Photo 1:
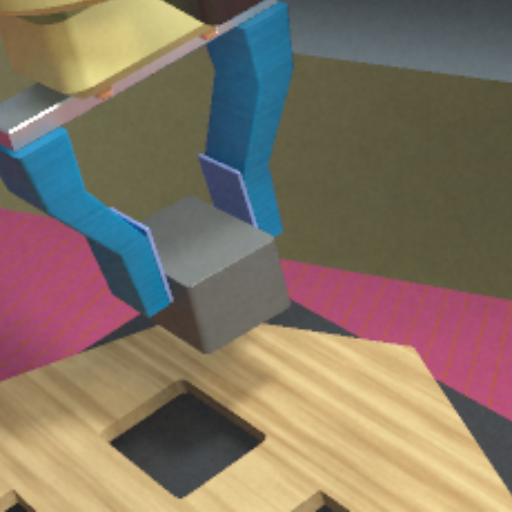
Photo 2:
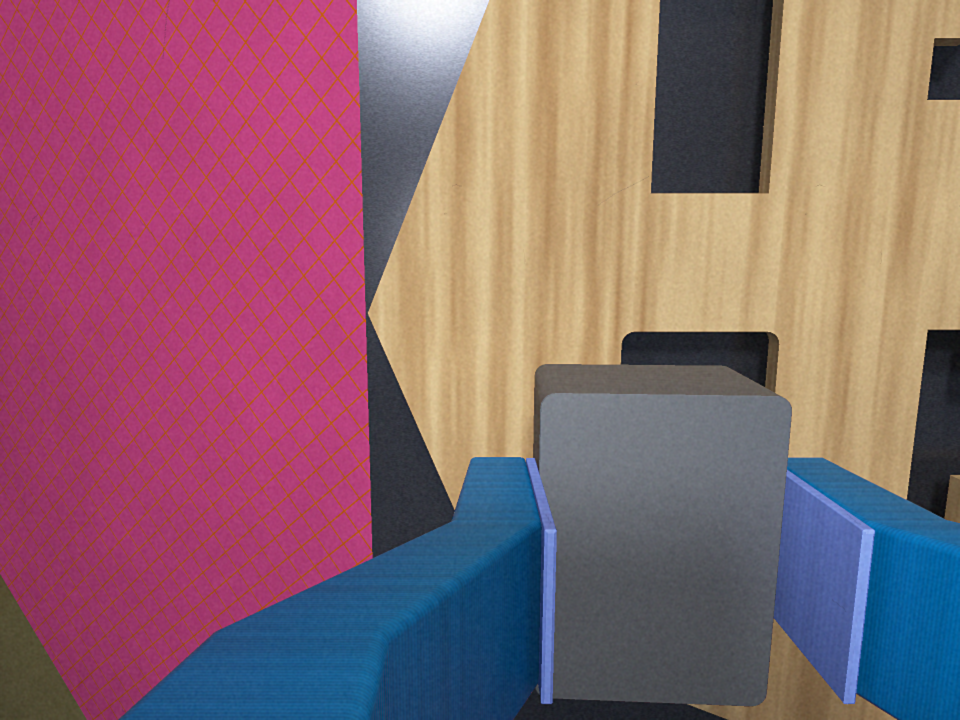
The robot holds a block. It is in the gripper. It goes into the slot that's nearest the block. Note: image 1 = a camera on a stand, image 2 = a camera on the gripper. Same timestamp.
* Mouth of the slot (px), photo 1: (181, 435)
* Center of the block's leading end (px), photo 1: (206, 303)
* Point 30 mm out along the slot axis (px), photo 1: (150, 345)
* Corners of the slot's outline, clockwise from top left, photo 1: (96, 433), (182, 376), (270, 437), (179, 501)
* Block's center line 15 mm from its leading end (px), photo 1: (194, 256)
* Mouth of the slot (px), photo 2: (694, 436)
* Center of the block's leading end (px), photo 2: (628, 494)
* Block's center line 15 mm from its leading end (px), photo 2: (647, 535)
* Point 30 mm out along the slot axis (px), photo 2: (758, 489)
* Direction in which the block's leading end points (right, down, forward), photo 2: [0.06, -0.18, 0.98]
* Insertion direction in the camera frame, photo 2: [0.00, -0.18, 0.98]
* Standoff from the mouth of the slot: 30.9 mm
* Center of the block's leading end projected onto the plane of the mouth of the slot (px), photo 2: (592, 438)
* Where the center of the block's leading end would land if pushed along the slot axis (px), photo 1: (237, 395)

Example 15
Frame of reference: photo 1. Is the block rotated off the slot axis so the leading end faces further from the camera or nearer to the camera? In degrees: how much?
1 degree nearer

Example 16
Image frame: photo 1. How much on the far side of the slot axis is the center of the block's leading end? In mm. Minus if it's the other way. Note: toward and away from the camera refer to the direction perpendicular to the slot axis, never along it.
+9.1

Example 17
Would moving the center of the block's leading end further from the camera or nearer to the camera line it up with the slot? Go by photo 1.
Nearer

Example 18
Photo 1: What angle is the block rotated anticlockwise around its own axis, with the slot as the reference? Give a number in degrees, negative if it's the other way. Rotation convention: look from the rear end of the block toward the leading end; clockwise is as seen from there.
0

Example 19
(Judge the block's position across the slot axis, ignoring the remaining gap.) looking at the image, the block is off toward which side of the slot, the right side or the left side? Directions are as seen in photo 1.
the right side

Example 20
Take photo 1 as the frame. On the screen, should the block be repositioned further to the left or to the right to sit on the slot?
It should be repositioned further to the left.

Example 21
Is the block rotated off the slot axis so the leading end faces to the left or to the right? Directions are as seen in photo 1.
Left

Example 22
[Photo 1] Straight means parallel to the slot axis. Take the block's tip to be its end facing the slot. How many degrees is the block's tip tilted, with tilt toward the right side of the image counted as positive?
-3°

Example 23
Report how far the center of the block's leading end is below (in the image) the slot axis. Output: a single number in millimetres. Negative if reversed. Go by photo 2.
+0.5

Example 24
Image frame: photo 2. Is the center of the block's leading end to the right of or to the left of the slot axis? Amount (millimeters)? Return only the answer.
20.6 mm left
